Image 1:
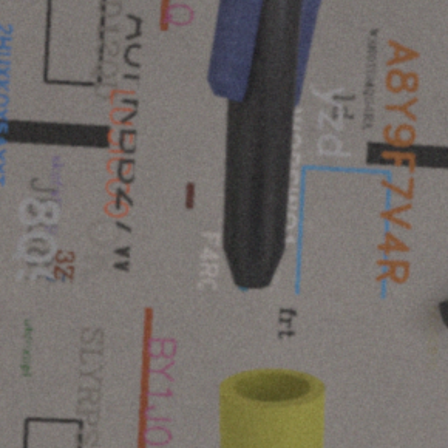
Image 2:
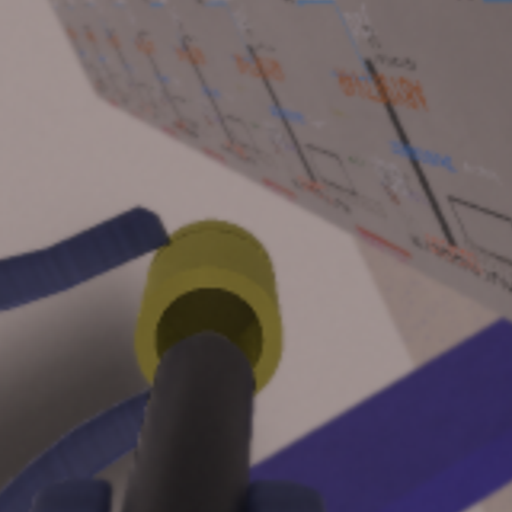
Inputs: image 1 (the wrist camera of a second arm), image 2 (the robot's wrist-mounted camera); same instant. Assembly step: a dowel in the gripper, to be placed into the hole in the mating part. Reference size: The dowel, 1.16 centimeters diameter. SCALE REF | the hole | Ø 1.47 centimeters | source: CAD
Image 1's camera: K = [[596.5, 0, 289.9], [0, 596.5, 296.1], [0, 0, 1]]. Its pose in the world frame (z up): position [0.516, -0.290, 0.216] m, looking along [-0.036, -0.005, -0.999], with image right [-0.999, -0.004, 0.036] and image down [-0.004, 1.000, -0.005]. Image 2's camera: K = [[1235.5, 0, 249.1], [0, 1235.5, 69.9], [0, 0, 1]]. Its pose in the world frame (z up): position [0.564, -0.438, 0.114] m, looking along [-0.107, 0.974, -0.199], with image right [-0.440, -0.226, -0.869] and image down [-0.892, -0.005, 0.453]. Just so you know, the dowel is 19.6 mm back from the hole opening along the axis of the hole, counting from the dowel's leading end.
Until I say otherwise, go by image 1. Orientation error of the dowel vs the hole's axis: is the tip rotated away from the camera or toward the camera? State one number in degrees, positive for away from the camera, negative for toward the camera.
5
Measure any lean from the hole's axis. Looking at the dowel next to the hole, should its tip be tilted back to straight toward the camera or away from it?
Its tip should be tilted back toward the camera.
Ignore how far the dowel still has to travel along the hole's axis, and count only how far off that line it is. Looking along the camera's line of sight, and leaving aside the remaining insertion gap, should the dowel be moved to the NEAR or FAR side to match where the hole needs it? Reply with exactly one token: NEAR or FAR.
NEAR
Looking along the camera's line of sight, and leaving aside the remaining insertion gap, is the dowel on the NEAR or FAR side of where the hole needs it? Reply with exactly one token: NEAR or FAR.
FAR
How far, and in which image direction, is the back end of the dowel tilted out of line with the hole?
3° to the right
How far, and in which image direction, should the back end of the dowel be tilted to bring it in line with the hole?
3° to the left
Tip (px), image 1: x=252, y=283
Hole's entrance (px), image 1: x=272, y=386
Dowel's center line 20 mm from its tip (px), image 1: x=257, y=175
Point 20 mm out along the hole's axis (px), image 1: x=272, y=283
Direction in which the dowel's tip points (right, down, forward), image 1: [-0.07, 0.95, 0.30]
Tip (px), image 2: x=208, y=357
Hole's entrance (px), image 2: x=209, y=340
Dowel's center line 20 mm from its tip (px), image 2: x=195, y=439
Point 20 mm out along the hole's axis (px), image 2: x=206, y=394
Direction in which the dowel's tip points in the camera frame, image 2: [0.03, -0.19, 0.98]
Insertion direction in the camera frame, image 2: [-0.02, -0.11, 0.99]
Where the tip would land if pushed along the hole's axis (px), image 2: x=210, y=308
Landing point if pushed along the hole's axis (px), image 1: x=252, y=382
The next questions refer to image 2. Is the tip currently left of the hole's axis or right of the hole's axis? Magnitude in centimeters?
0.0 cm
